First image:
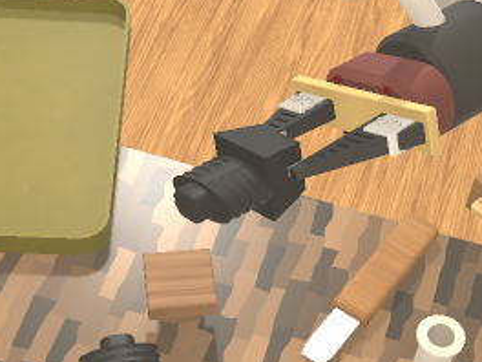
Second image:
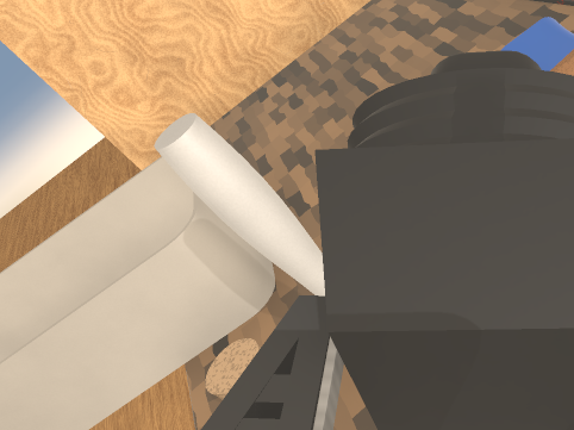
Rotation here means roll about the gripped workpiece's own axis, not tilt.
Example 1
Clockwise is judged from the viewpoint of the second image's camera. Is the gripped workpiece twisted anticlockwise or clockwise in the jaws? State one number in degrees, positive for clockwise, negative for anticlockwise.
-6
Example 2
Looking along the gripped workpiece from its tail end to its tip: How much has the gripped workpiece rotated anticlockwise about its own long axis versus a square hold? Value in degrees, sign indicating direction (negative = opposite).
6
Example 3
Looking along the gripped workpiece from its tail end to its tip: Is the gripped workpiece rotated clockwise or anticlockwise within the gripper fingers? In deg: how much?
anticlockwise, 6°
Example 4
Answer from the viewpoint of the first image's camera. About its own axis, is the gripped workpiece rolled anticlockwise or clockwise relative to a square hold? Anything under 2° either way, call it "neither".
clockwise
